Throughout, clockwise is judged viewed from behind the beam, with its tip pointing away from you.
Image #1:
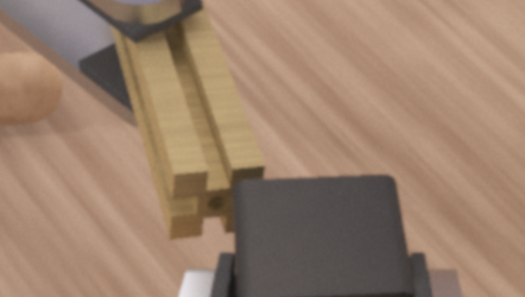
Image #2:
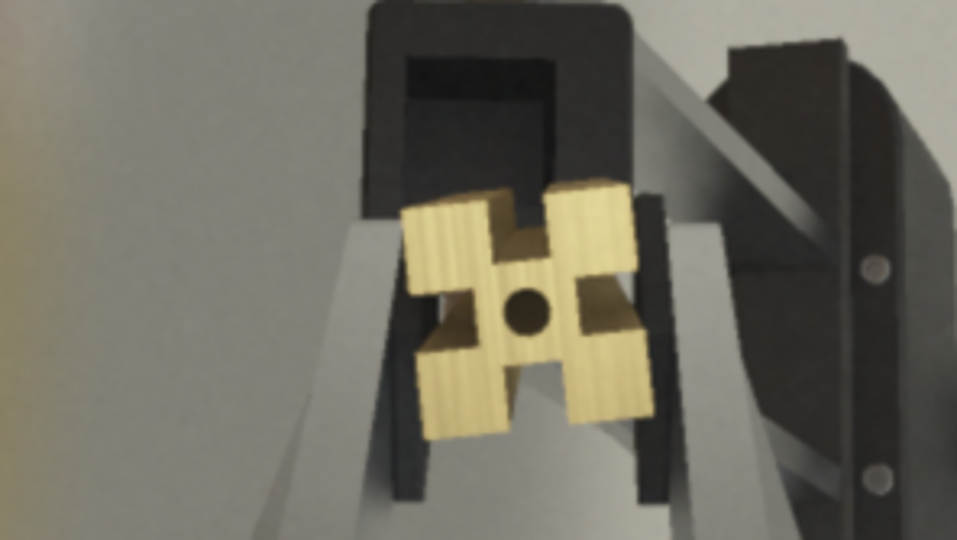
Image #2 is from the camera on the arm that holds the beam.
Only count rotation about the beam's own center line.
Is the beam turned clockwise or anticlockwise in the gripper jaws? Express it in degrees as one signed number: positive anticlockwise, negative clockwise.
+7
